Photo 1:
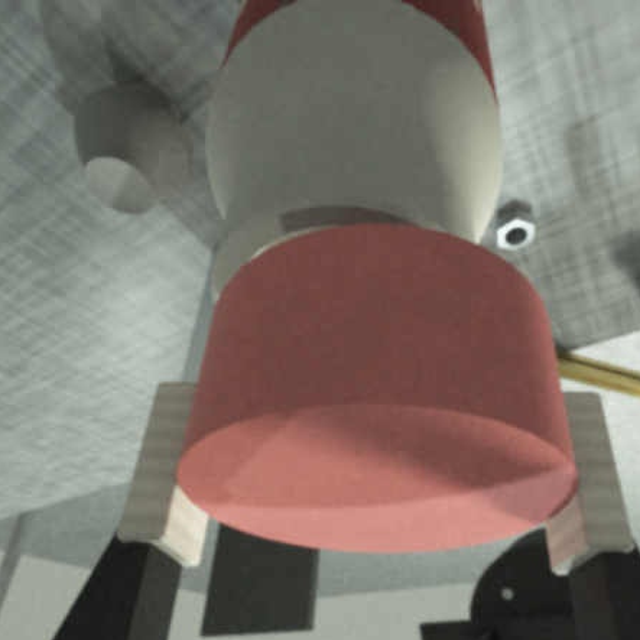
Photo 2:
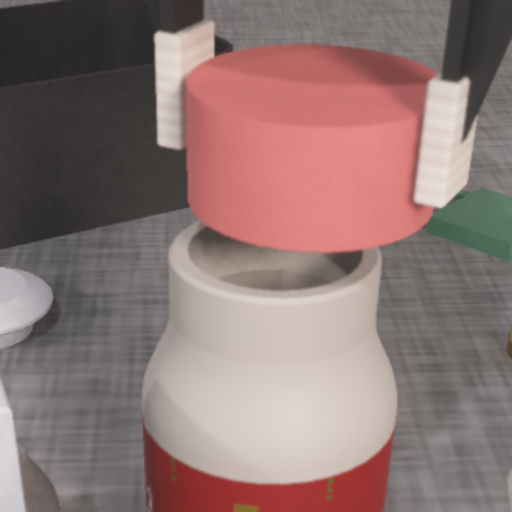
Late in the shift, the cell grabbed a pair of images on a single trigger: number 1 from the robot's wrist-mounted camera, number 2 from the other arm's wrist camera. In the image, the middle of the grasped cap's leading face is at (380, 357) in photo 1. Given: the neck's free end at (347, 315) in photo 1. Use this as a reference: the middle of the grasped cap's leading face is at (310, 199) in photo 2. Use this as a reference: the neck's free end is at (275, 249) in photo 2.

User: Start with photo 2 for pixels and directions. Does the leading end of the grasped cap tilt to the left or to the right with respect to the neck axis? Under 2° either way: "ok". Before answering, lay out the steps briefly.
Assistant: Leading end at (310, 199)
20 mm back along its center line: (315, 103)
If it were straight, that would be at (315, 103)
The difference has a component of 0.0 px to the left
At about 5.04 px/mm, that's 0.0 / 5.04 = 0.0 mm
Its back end leans asin(0.0 / 20) = 0° that way
So: ok
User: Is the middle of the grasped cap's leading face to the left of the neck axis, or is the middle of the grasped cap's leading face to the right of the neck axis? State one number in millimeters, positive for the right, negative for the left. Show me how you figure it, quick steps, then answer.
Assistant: Leading end at (310, 199), neck at (275, 249)
Gap along the axis ≈ 11.6 mm
Pushed straight on, it lands at (307, 249)
Its miss has a component of 31.7 px to the right
Scale that way ≈ 4.62 px/mm
Offset = 31.7 / 4.62 = 6.9 mm
So: +6.9
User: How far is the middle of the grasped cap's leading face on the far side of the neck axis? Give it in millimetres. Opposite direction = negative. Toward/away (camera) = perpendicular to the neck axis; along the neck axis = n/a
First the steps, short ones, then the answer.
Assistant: Photo 2: leading end at (310, 199), neck at (275, 249)
Photo 1: leading end at (380, 357), neck at (347, 315)
Let g be the gap along the axis, d the offset away from photo 2's camera, and s the offset to the right in photo 2
s ≈ 6.9 mm
In photo 2 it looks 10.6 mm out along the axis: 0.9 g + 0.43 d - 0.01 s = 10.6
In photo 1 it looks 6.1 mm out along the axis: 0.75 g - 0.57 d - 0.33 s = 6.1
Solving: g = 11.6 mm, d = 0.6 mm
So: +0.6
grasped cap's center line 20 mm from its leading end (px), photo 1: (378, 474)
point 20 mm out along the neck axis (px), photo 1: (341, 413)
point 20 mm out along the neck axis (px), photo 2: (278, 159)
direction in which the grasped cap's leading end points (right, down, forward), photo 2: [-0.01, 0.80, 0.60]
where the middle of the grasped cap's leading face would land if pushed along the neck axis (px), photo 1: (381, 302)
